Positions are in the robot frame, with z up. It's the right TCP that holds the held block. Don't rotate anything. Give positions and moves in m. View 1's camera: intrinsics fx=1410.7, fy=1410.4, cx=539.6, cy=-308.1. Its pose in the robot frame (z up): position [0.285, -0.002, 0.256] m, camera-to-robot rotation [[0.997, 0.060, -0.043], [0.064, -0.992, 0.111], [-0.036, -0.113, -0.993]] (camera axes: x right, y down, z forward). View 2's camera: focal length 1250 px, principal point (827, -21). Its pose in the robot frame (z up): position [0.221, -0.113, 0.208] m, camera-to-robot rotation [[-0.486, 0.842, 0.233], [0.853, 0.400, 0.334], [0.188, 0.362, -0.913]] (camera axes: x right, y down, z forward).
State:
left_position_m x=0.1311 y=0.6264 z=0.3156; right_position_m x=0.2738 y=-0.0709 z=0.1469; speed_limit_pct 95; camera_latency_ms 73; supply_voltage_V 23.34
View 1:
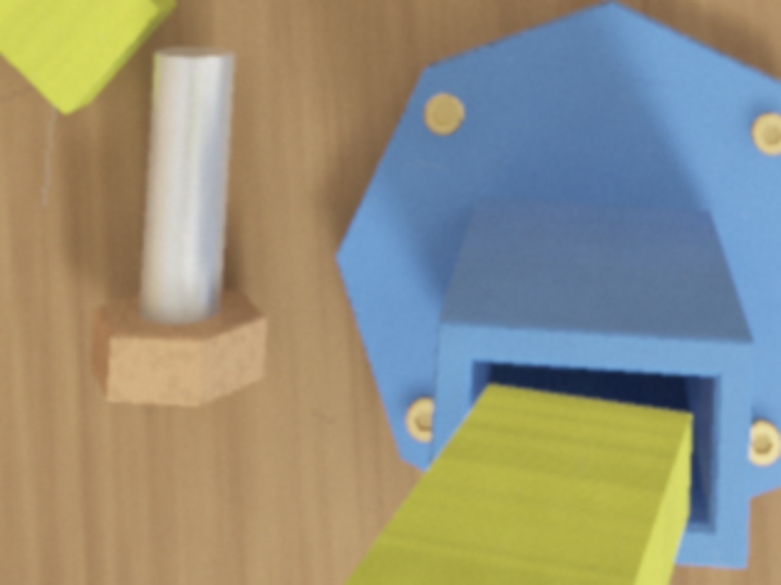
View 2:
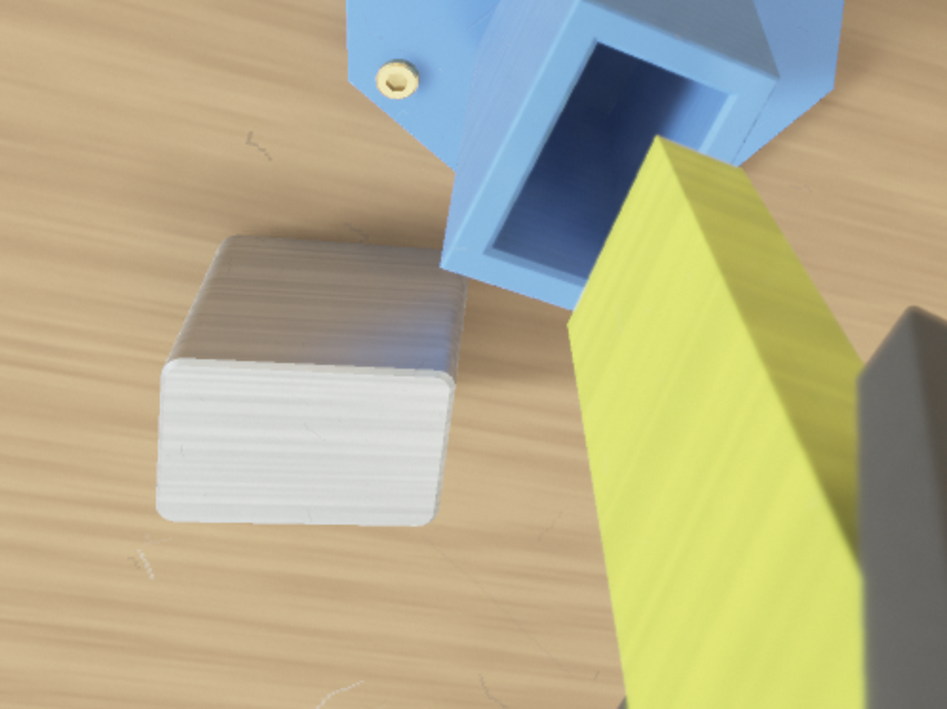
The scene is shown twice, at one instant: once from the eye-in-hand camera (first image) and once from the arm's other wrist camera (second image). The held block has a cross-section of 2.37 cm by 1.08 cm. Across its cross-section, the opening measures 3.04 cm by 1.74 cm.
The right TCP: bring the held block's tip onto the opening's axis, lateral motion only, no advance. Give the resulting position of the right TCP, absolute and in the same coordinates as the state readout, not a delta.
x=0.2744 y=-0.0758 z=0.1469
